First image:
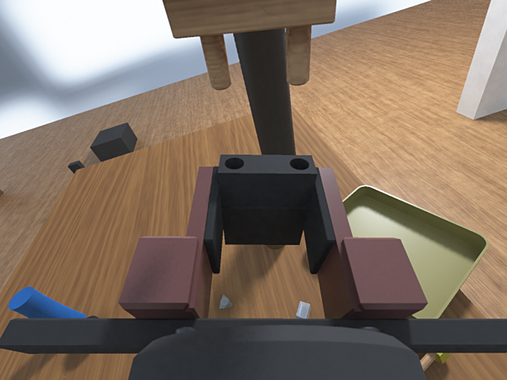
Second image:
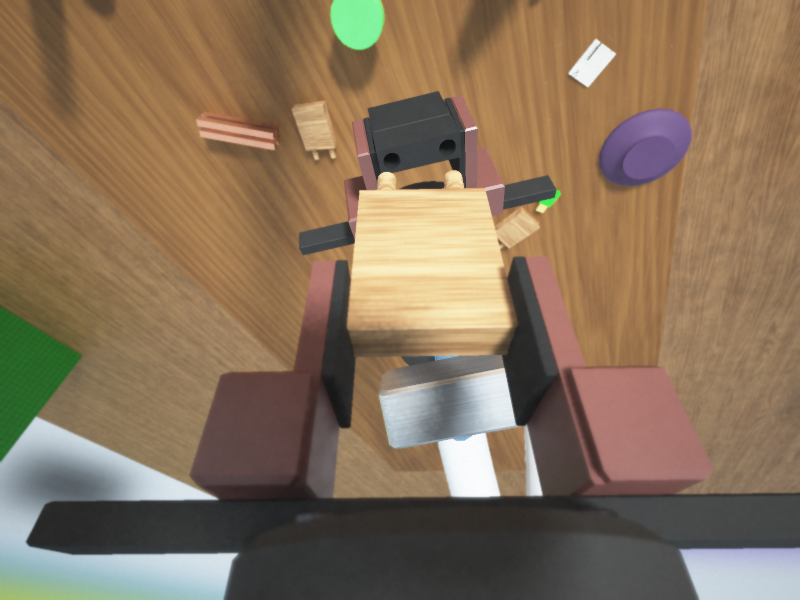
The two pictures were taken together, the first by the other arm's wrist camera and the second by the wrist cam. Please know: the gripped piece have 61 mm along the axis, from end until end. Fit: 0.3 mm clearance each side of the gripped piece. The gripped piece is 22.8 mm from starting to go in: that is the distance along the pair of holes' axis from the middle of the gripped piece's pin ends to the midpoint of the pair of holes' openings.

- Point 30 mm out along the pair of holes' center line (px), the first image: [274, 61]
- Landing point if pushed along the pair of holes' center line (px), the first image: [256, 154]
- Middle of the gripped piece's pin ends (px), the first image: [258, 84]
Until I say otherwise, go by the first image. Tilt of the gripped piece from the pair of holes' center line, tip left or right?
Right
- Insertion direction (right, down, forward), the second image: [-0.13, -0.74, 0.66]
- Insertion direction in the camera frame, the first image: [-0.02, 0.73, 0.68]
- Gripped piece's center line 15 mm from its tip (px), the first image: [252, 18]
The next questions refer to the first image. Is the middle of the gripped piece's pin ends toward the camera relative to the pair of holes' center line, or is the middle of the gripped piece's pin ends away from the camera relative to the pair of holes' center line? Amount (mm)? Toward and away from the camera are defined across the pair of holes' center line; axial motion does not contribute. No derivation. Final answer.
Away, 5 mm
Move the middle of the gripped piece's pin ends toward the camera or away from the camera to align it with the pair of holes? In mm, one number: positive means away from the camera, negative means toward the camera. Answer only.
-5
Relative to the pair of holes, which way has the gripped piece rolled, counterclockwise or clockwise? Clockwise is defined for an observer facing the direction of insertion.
Clockwise
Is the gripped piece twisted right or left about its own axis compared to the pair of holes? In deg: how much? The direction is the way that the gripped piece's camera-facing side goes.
Left, 9°
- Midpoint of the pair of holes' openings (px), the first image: [267, 163]
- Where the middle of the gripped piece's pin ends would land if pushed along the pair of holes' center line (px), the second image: [408, 143]
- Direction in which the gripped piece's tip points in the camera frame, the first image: [0.12, 0.71, 0.70]
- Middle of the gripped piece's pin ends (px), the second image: [419, 178]
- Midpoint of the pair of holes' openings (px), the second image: [419, 154]
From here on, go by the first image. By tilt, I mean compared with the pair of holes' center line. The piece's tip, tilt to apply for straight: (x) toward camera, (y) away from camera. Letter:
x
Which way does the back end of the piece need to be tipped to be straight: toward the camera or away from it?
The back end needs to be tipped away from the camera.
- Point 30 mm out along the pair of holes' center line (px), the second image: [435, 201]
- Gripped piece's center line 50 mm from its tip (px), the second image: [428, 302]
